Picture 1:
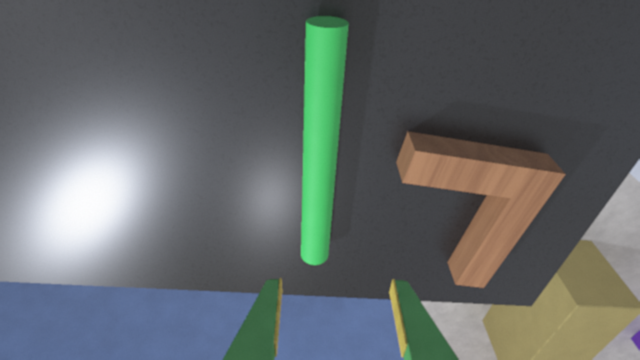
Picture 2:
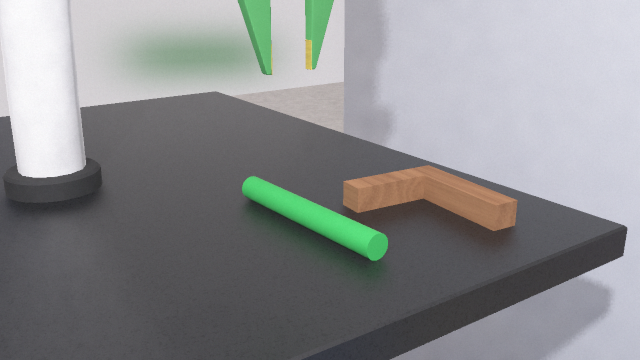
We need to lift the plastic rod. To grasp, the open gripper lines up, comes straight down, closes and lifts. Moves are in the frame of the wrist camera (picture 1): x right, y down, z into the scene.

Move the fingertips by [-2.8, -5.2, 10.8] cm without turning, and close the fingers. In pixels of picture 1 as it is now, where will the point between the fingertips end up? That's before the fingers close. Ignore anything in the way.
[286, 157]

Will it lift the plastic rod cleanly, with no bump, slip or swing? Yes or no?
No
